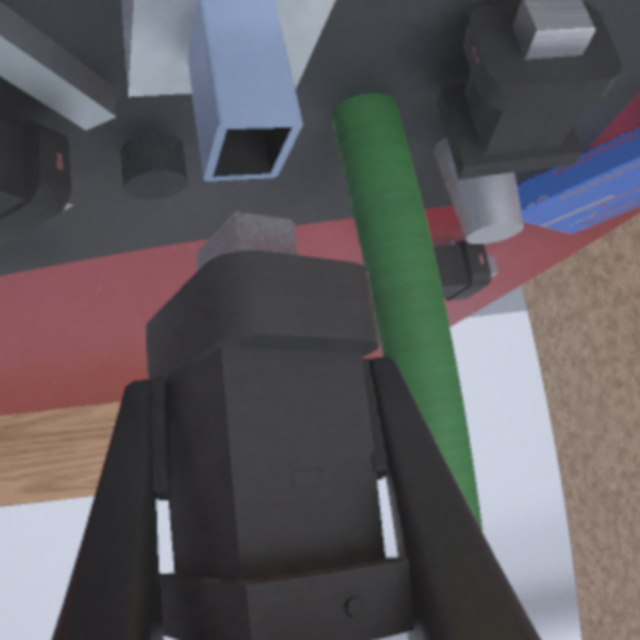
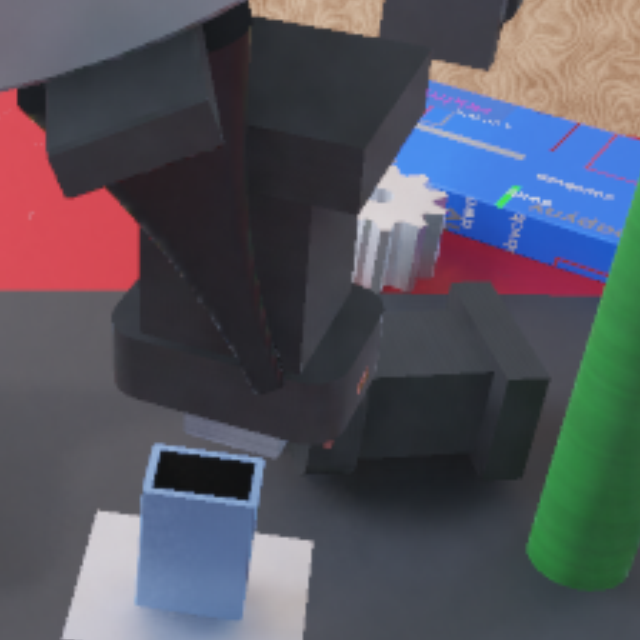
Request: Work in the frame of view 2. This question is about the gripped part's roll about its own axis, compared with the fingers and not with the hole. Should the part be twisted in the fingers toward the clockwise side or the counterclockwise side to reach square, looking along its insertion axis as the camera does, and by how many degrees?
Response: the counterclockwise side, 28 degrees
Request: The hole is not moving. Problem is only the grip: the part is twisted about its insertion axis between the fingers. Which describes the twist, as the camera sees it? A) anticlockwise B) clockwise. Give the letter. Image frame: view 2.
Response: B
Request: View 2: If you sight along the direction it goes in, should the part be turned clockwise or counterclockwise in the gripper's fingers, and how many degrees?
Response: Counterclockwise, 28 degrees
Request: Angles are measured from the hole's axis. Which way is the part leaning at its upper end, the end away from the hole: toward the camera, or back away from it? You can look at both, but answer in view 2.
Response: Toward the camera
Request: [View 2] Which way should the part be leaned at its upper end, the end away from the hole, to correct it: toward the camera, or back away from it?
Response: Back away from it
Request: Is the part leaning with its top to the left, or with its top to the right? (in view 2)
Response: Top to the left
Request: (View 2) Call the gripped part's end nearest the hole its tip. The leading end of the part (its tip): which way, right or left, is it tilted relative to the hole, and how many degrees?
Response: Right, 4°
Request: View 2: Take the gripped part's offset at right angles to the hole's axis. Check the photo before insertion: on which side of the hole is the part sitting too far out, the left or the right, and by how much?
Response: The right, 5 mm
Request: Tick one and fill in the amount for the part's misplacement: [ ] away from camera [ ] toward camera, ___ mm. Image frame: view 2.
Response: Toward camera, 2 mm
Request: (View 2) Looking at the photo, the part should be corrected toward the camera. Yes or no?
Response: No
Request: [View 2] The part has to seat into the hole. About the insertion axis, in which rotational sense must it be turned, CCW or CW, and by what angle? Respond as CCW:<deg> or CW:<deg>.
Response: CCW:16
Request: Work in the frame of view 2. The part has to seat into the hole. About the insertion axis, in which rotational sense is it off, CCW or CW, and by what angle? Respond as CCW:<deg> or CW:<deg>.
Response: CW:16
